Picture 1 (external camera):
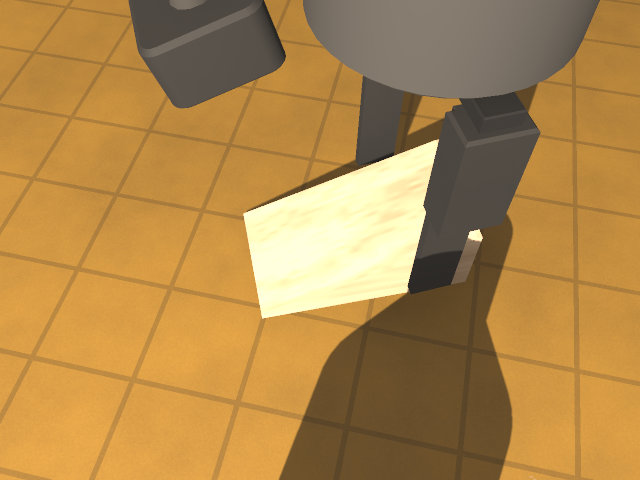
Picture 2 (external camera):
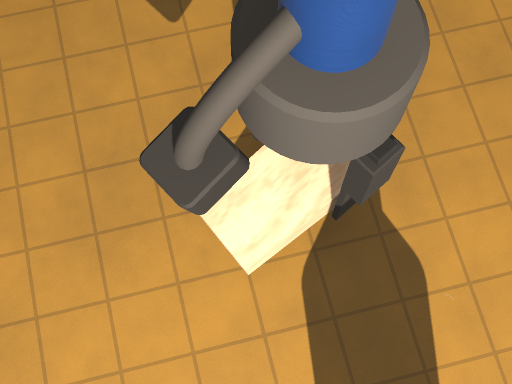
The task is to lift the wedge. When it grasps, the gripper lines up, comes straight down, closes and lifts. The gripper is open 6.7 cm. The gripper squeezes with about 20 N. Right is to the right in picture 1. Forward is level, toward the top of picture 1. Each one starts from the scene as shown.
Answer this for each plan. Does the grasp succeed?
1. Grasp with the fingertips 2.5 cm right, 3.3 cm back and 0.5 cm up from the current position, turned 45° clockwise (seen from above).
No
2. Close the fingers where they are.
Yes
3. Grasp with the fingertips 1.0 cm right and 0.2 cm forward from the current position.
Yes
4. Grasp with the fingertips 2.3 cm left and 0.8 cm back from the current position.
Yes
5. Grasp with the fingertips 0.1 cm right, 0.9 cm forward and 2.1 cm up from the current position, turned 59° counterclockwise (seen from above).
No
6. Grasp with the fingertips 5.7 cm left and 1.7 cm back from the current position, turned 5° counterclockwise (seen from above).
No
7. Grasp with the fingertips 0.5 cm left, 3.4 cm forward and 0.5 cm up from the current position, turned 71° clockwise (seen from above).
No
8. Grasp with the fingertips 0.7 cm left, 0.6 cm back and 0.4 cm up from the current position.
Yes
